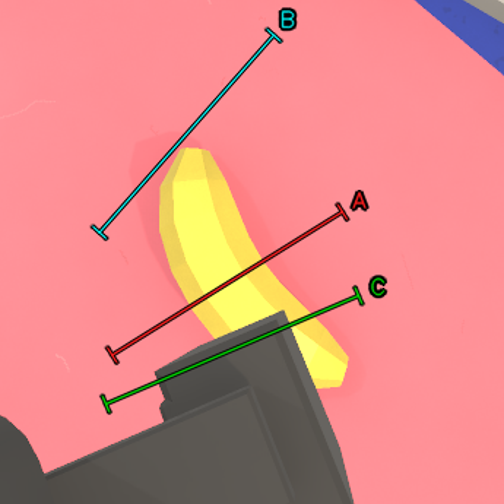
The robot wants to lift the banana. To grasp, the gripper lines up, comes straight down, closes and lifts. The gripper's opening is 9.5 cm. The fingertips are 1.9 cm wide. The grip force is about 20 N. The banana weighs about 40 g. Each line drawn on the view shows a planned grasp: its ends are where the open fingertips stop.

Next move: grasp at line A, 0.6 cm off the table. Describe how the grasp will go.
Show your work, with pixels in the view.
Open fingertips: (112, 355) and (342, 211)
Way in: clear.
The fingers overlap it by 1.9 cm from their tips.
Width at the pads: 3.0 cm
Once gripped, the pads press on it head-on.
Weight: about 40 g
Center of mass: (236, 279), 0.3 cm horizontally from the middle of where it's gripped
The pads can hold that.
Answer: It's held firmly, and lifts cleanly.
